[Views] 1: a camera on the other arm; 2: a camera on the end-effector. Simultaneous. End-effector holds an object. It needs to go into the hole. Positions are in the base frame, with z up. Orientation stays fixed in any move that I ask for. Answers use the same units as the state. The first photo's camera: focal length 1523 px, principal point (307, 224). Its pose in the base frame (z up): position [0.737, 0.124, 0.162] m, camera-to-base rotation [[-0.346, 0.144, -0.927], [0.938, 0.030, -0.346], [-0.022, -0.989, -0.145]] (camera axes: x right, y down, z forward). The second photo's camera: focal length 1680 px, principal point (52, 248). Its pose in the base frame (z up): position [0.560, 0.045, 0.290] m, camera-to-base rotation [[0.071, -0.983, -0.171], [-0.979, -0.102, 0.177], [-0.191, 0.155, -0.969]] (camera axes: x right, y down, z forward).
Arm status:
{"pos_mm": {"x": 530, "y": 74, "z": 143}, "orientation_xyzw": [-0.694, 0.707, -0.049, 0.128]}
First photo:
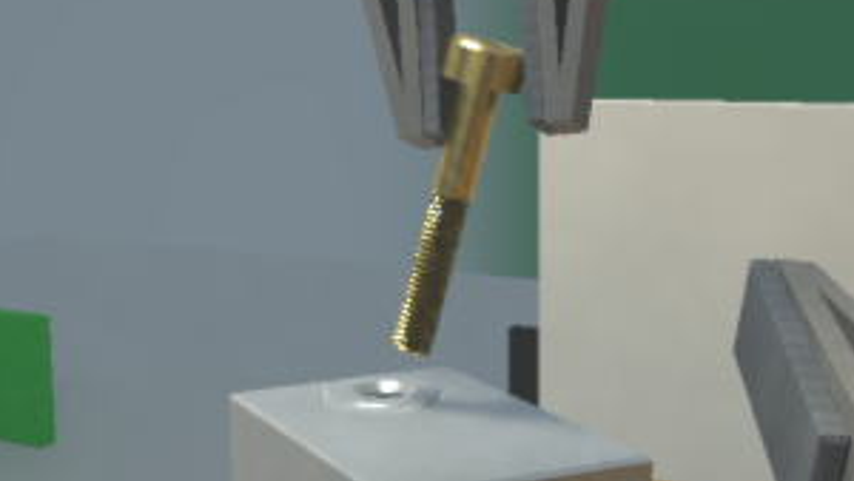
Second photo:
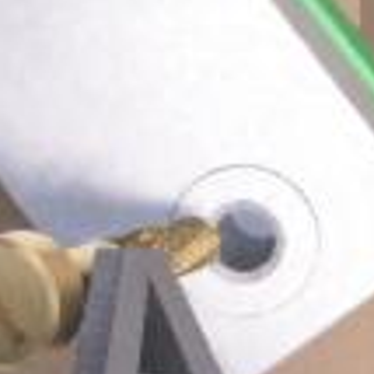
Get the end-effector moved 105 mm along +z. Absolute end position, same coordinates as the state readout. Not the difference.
{"x": 530, "y": 74, "z": 248}
